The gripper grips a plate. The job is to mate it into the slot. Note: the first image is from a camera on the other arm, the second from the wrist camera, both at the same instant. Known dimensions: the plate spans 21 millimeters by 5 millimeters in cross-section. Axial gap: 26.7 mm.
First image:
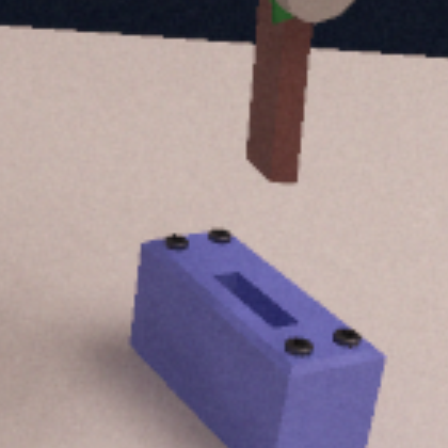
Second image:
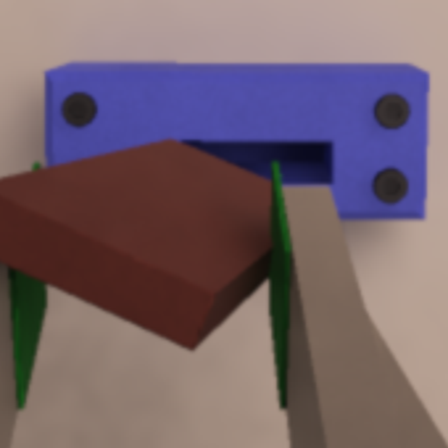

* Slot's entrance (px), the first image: [254, 299]
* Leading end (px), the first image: [270, 171]
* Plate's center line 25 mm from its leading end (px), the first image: [282, 38]
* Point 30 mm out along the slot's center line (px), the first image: [277, 159]
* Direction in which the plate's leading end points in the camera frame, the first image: [-0.04, 0.96, 0.28]
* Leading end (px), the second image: [239, 188]
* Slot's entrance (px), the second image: [256, 162]
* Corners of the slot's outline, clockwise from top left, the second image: [179, 140], [333, 141], [332, 184], [179, 183]
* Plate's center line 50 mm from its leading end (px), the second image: [125, 245]
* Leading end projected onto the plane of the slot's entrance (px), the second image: [243, 160]
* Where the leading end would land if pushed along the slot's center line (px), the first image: [250, 294]

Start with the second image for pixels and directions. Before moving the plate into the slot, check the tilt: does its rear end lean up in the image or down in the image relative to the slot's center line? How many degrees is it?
Up, 2.9°

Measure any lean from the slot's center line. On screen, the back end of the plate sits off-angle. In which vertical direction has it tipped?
Up

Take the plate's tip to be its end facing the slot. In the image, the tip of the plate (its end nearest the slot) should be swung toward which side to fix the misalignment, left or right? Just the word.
left

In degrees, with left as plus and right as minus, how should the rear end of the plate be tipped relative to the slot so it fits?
-10.3°

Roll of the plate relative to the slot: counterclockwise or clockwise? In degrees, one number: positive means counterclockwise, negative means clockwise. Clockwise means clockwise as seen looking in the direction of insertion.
-21.6

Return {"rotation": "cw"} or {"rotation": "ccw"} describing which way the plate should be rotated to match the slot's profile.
{"rotation": "ccw"}

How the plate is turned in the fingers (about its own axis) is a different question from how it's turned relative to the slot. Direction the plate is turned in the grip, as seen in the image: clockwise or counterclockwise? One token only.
clockwise

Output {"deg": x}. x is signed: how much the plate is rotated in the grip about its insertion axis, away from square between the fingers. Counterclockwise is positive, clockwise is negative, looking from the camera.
{"deg": -22.0}

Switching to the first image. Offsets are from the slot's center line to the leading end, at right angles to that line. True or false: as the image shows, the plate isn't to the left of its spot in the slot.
False

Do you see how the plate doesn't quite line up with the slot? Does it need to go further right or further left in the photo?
It needs to go further right.

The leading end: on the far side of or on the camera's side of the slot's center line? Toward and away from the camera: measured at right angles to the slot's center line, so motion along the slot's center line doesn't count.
Far side
